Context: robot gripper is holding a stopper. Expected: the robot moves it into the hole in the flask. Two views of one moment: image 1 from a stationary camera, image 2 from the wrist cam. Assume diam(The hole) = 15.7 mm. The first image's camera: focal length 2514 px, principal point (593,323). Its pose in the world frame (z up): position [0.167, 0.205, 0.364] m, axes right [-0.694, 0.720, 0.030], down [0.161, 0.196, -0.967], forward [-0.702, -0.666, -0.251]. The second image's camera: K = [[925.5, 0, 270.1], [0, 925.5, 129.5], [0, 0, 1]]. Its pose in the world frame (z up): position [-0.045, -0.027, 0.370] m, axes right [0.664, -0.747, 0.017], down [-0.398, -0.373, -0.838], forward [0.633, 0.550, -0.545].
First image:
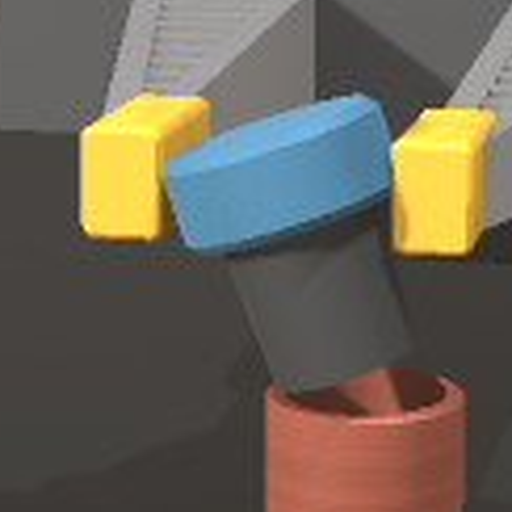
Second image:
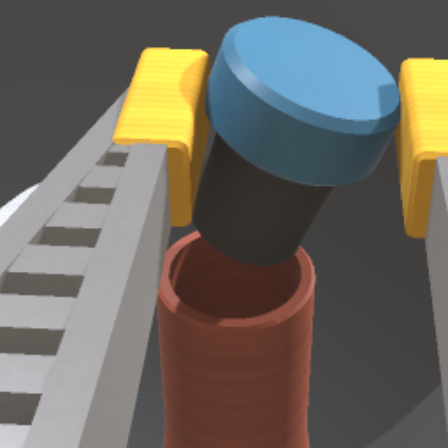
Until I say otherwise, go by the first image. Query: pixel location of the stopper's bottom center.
(347,364)
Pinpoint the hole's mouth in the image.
(365,391)
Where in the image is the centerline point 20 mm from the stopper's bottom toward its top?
(278,163)
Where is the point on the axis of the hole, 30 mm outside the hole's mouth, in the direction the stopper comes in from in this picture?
(368,80)
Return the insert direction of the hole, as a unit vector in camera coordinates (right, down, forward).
[-0.03, 0.97, 0.25]
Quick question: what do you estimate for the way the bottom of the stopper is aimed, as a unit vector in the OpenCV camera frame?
[0.30, 0.93, 0.21]
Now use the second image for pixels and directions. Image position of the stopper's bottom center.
(246,224)
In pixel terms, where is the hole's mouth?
(235,271)
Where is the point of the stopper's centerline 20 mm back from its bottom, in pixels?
(306,91)
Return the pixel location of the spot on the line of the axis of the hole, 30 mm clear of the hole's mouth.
(234,47)
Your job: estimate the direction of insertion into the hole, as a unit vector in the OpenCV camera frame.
[-0.02, 0.84, 0.55]
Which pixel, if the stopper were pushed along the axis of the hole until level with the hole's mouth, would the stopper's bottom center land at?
(246,248)
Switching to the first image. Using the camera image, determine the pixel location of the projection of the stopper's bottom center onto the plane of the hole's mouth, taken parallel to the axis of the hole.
(347,403)
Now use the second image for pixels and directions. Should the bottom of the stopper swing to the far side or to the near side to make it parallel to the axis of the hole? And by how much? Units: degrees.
near side, 1 degree
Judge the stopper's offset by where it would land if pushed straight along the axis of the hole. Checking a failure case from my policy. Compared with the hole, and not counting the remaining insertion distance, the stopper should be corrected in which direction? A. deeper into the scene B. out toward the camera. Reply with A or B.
B
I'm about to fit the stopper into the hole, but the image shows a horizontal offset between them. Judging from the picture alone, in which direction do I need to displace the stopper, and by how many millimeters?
Left, 1.3 mm.
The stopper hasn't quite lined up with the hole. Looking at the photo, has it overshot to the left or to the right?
It has overshot to the right.
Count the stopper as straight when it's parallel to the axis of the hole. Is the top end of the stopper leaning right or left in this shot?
Right.
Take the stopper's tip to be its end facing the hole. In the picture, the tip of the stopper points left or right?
left
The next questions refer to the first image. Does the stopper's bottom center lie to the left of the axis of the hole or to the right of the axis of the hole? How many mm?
left, 1.7 mm
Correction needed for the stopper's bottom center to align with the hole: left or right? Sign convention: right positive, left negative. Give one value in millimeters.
1.7
